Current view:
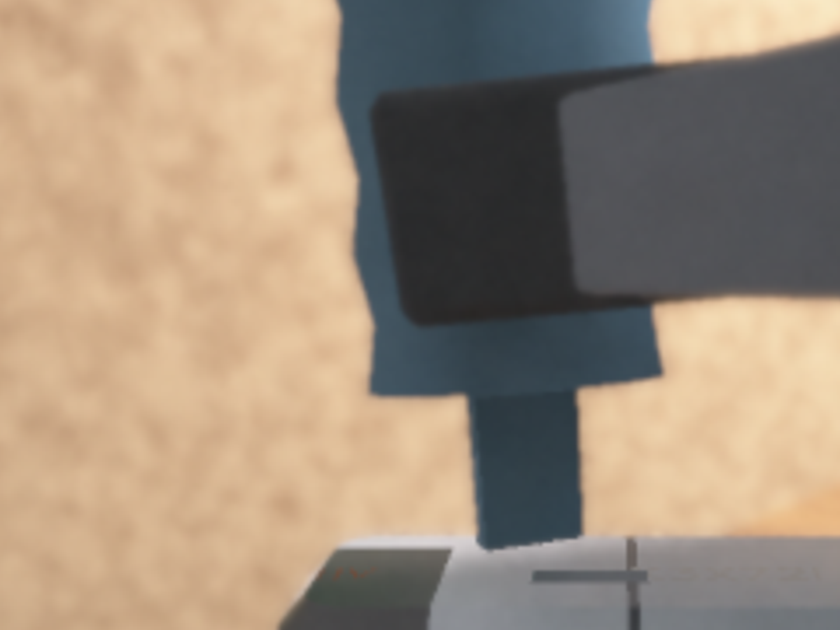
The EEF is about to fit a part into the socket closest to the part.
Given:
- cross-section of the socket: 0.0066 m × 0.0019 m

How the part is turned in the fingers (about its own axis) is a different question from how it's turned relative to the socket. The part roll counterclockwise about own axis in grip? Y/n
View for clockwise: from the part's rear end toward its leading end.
Yes
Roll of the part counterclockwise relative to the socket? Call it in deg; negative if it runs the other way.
28
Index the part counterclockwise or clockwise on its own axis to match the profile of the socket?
Clockwise
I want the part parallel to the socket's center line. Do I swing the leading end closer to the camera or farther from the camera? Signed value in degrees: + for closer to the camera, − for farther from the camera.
-5
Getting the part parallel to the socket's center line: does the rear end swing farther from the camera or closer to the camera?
Closer
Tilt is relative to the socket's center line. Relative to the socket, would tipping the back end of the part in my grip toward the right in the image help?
Yes
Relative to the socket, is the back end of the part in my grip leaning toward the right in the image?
No
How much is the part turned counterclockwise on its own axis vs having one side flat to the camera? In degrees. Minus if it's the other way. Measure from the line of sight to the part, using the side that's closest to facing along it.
24
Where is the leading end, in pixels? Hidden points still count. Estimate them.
[531, 542]
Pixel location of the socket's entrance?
[589, 576]
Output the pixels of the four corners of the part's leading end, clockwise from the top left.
[476, 547], [574, 533], [585, 537], [486, 551]
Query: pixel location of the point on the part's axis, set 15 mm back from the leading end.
[514, 246]
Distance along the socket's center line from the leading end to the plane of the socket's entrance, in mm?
2.1 mm
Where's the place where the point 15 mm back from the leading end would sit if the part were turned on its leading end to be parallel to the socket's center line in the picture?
[521, 247]
